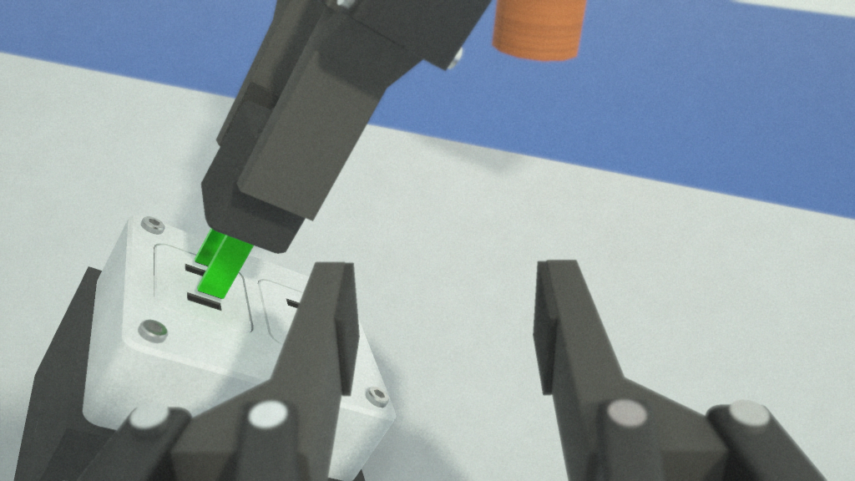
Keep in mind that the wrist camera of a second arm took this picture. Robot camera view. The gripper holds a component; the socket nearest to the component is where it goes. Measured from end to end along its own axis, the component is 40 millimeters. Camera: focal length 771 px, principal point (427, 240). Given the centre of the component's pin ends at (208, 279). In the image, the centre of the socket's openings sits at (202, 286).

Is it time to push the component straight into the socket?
Yes. It's lined up and straight, so guide it straight in.
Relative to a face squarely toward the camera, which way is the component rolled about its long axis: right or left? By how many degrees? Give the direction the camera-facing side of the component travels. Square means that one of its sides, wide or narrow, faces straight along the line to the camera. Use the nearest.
17 degrees right
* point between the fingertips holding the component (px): (261, 177)
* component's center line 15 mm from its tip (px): (237, 227)
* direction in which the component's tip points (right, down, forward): [-0.52, 0.81, 0.29]
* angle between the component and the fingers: 7 degrees
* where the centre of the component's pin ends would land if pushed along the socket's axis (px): (204, 286)
